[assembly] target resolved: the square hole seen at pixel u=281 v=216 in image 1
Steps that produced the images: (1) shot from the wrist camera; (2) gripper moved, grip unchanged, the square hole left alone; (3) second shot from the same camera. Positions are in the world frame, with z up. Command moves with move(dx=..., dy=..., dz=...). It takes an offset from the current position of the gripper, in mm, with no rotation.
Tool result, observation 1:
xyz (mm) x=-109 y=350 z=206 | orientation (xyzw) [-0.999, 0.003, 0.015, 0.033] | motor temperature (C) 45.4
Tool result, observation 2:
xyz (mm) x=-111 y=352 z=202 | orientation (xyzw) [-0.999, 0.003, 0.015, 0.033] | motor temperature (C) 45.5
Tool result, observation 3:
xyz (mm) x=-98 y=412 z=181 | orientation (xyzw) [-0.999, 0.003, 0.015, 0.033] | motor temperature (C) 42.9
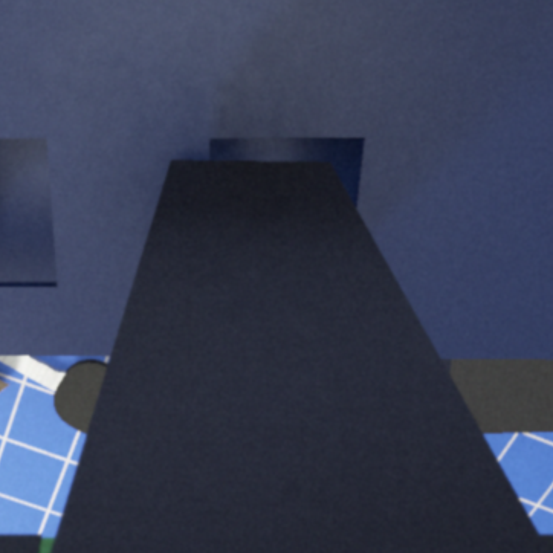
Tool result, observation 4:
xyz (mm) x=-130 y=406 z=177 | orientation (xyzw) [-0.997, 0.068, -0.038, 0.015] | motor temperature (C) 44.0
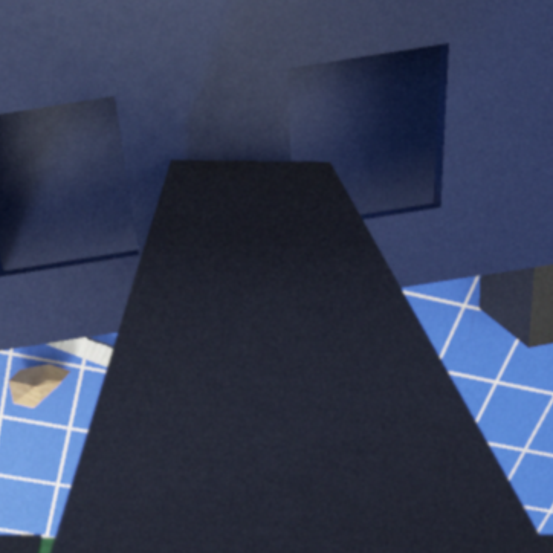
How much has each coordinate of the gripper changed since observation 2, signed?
x=-19 y=54 z=-25
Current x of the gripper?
-130 mm
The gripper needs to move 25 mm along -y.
move(dx=0, dy=-25, dz=0)
